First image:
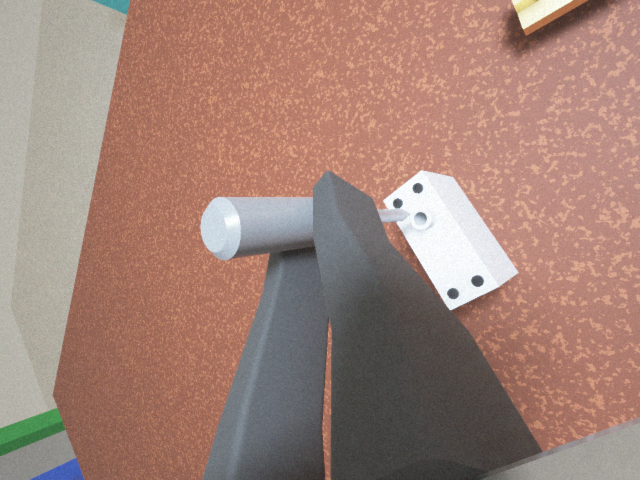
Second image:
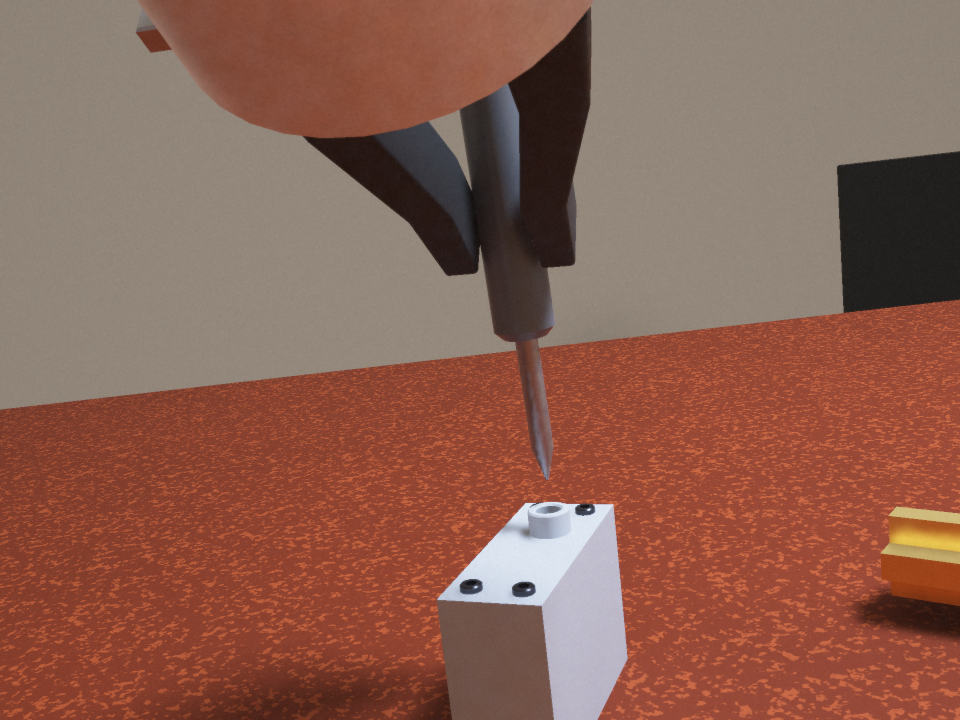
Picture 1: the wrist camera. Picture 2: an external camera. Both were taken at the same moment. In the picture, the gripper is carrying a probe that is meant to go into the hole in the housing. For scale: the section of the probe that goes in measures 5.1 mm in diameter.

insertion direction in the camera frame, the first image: [0.62, -0.06, 0.78]
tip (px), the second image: (547, 479)
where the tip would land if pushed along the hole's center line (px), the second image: (549, 504)
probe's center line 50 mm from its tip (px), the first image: (334, 220)
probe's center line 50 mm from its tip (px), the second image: (515, 265)
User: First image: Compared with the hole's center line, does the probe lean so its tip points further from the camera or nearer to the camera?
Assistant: nearer
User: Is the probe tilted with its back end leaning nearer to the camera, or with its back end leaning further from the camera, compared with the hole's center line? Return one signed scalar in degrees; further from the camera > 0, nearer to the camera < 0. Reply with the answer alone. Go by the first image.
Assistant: 2
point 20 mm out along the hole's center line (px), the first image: (398, 219)
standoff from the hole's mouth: 6 mm
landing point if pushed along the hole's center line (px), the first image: (415, 214)
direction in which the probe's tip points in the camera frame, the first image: [0.65, -0.09, 0.76]
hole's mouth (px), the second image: (548, 508)
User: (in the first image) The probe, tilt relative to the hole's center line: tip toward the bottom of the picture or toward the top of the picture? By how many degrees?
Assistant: up, 2°
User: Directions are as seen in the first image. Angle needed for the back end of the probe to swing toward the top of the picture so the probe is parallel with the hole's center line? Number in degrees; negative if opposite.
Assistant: 2
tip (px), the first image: (409, 214)
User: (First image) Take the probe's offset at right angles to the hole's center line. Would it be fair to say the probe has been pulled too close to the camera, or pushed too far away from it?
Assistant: pushed
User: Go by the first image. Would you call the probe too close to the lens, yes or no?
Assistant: No
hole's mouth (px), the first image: (419, 218)
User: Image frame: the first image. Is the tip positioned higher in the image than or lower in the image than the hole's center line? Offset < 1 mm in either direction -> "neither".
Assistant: higher
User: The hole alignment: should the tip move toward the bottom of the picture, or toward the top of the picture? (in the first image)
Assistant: down
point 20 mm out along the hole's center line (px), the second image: (539, 424)
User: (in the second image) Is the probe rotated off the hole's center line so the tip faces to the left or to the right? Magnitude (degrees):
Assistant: right, 2°
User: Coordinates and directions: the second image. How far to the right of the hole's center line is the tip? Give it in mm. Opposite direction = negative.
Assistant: 1
